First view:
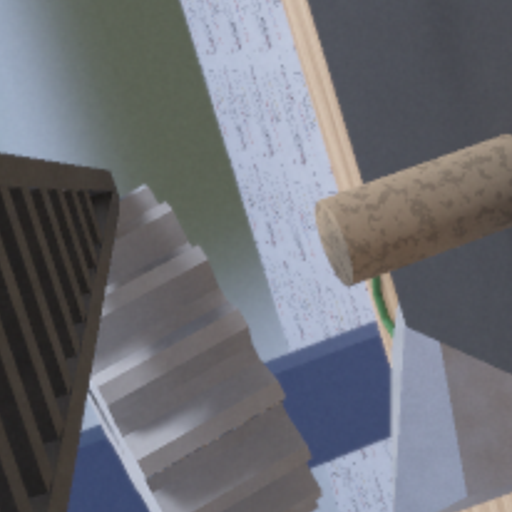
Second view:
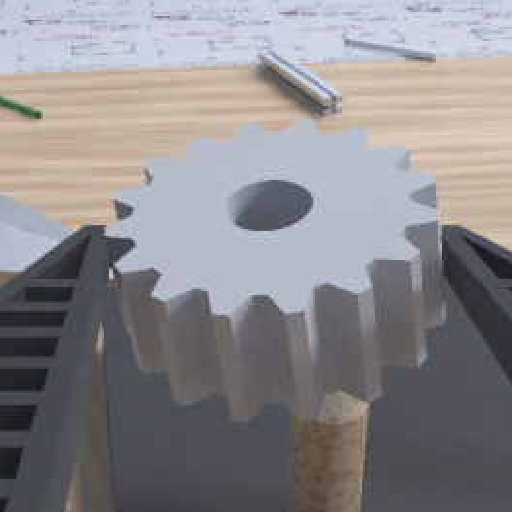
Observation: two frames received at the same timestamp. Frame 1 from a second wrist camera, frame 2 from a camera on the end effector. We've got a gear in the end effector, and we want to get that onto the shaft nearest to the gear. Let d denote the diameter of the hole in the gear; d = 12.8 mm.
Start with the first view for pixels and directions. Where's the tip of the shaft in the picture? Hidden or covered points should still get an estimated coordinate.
(333, 243)
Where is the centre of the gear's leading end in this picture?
(226, 345)
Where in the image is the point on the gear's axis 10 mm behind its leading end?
(160, 382)
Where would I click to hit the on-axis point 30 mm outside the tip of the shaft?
(123, 319)
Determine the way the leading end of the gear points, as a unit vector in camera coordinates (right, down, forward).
[0.86, -0.46, 0.19]
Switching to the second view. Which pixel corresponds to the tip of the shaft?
(330, 396)
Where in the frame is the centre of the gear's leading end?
(282, 304)
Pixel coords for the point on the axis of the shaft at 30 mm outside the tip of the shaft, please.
(342, 239)
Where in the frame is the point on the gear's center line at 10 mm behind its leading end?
(275, 252)
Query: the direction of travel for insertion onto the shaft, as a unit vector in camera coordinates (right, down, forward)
[0.00, 0.90, 0.43]
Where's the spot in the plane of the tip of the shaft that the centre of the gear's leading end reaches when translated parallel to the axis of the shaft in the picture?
(278, 395)
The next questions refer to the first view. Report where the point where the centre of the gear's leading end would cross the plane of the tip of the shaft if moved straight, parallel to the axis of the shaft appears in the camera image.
(348, 300)
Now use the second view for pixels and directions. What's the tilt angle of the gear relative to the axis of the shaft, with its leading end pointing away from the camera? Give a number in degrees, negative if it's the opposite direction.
+3.4
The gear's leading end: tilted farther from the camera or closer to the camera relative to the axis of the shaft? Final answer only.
Farther
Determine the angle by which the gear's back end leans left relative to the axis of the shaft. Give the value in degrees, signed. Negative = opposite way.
+8.2
